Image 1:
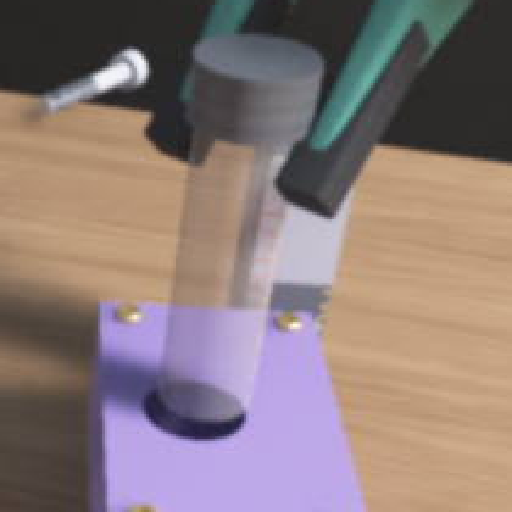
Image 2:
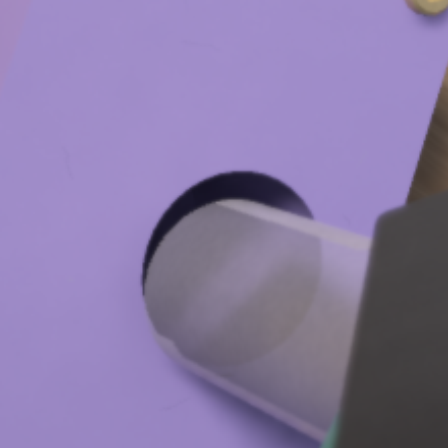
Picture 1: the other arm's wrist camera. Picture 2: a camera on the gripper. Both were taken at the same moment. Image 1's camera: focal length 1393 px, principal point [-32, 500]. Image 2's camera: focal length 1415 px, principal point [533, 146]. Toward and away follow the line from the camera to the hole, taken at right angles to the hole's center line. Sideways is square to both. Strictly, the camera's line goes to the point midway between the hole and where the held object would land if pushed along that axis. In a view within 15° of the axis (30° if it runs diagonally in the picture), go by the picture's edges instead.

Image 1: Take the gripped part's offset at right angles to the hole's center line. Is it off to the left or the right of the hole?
right
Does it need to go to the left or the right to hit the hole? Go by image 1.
left
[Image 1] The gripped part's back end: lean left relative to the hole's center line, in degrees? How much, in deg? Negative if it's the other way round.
0
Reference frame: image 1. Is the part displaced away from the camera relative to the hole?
Yes
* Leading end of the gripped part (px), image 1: [203, 399]
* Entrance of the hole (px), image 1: [194, 410]
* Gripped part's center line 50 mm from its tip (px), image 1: [244, 140]
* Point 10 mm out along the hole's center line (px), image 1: [201, 364]
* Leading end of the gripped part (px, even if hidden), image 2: [223, 285]
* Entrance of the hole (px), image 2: [235, 268]
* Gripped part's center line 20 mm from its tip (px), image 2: [334, 332]
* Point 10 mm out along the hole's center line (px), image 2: [287, 288]
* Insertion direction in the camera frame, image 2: [-0.63, -0.11, 0.77]
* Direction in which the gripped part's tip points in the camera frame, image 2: [-0.63, -0.12, 0.77]
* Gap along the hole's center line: 1.4 mm
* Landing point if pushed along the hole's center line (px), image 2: [216, 282]
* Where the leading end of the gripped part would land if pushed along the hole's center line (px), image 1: [201, 405]
